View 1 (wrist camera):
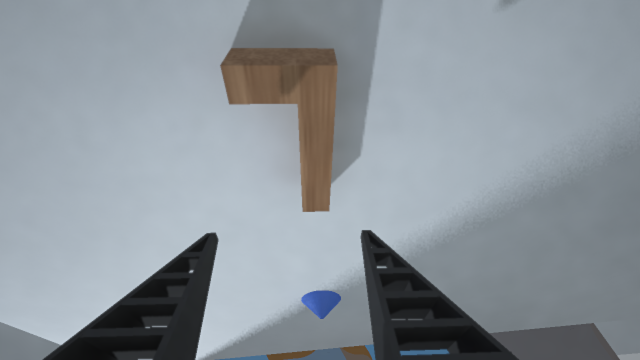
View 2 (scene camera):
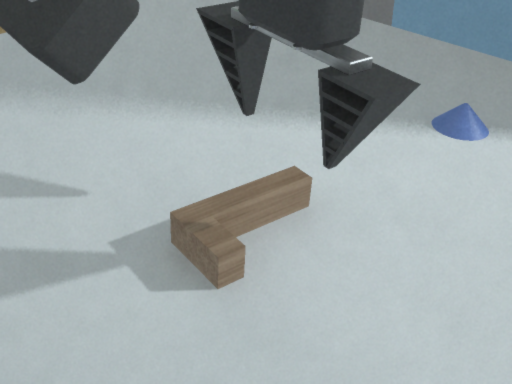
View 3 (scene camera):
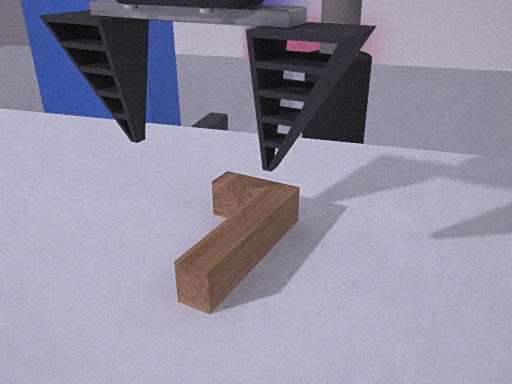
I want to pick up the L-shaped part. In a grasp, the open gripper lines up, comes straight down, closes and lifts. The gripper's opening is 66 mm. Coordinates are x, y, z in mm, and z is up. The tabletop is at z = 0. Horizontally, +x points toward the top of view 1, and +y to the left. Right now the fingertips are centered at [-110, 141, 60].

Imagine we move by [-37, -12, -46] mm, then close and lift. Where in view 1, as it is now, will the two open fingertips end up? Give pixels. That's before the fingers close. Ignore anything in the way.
[265, 212] and [362, 210]

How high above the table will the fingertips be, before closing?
14 mm

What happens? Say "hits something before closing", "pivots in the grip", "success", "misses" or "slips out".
misses
